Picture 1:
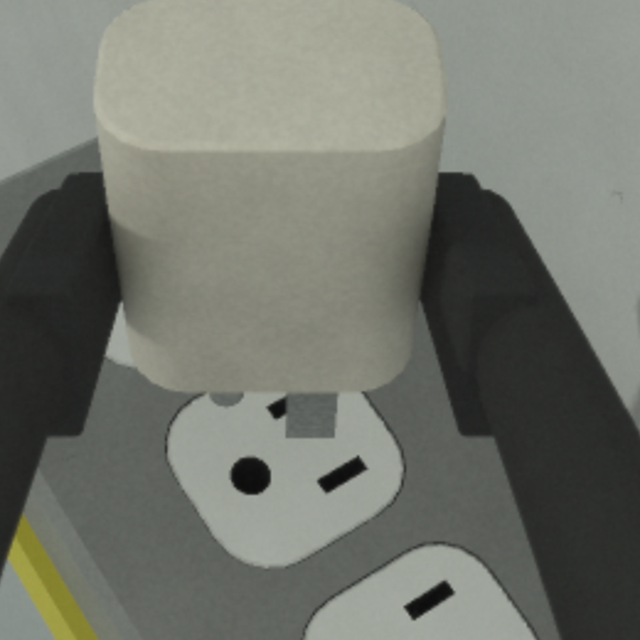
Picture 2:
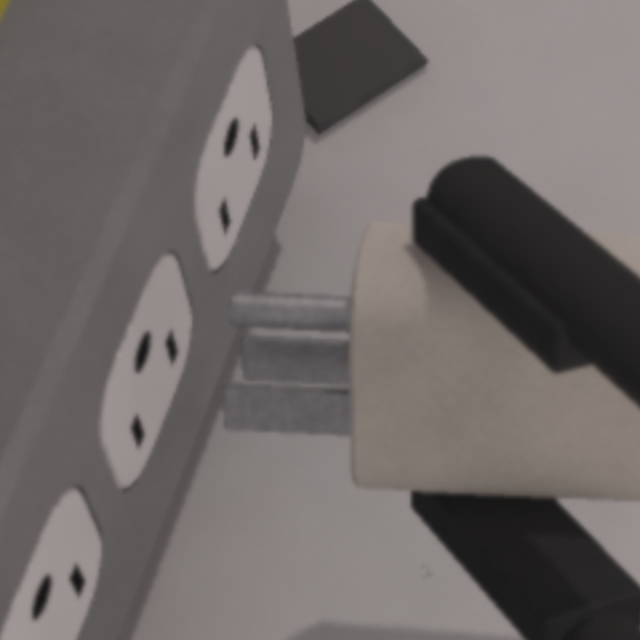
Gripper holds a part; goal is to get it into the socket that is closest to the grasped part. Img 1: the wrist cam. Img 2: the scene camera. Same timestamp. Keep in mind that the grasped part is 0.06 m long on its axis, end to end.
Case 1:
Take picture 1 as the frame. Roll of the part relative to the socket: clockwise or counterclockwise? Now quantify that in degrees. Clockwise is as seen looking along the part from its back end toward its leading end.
34° clockwise
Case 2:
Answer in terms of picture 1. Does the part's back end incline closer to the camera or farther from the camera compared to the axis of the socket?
Farther
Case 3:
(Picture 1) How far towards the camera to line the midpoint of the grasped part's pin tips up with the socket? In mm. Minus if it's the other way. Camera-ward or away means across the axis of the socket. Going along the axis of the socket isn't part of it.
3.8
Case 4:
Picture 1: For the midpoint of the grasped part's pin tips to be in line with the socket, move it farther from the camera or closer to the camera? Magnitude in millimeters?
3.8 mm closer
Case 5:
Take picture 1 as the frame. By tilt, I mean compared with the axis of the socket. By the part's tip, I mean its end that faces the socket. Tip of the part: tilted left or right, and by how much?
Right by 10°
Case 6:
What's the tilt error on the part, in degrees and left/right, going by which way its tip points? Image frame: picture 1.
10° right
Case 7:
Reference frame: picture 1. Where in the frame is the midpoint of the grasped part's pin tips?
(270, 393)
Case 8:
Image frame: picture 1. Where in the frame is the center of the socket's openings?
(286, 455)
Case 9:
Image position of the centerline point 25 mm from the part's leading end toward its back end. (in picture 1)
(270, 279)
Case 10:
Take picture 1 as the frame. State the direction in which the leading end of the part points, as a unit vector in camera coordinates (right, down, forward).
[0.00, 0.63, 0.78]
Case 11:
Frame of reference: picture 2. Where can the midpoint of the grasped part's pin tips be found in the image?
(231, 347)
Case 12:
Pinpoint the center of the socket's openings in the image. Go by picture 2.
(149, 372)
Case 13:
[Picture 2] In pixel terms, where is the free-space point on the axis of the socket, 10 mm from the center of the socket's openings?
(222, 390)
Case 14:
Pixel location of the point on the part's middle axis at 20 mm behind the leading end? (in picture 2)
(382, 355)
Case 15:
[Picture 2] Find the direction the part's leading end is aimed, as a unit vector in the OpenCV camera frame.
[-1.00, -0.05, 0.00]
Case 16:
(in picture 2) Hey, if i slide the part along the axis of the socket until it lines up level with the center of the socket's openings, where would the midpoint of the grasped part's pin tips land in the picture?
(165, 331)
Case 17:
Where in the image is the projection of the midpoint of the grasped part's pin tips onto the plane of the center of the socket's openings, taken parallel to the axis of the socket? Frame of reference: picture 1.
(262, 420)
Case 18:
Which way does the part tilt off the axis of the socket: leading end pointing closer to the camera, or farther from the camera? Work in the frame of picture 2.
Closer
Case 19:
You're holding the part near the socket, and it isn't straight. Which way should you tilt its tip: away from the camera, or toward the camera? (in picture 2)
away
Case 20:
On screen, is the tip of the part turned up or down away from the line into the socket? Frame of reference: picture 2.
down
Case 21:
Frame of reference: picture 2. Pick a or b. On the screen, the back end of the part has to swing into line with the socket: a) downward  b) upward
a
